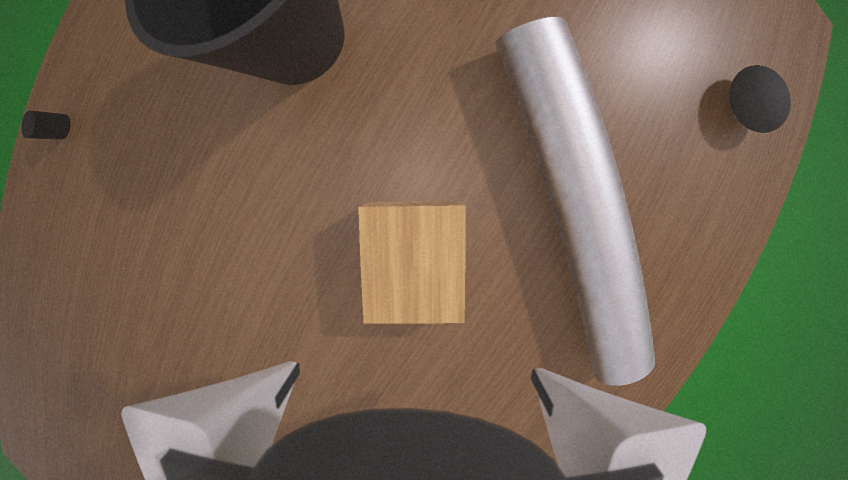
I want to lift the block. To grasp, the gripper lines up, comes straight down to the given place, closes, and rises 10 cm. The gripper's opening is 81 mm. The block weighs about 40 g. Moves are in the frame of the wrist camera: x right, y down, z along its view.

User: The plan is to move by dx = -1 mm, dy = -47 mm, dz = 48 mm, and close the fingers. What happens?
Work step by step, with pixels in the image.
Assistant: Open fingertips: (327, 234) and (505, 239)
Their height above the table: 16 mm
Way in: clear.
The fingers overlap it by 13 mm from their tips.
Width at the pads: 43 mm
Once gripped, the pads press on it head-on.
Weight: about 40 g
Center of mass: (413, 259), 11 mm horizontally from the middle of where it's gripped
The pads can hold that.
Answer: It's held firmly, and lifts cleanly.

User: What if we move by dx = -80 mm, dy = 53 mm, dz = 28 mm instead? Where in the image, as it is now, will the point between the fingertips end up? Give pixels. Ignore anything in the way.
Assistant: (248, 447)

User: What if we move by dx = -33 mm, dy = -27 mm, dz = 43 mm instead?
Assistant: (342, 282)

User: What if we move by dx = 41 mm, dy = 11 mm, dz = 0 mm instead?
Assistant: (529, 400)
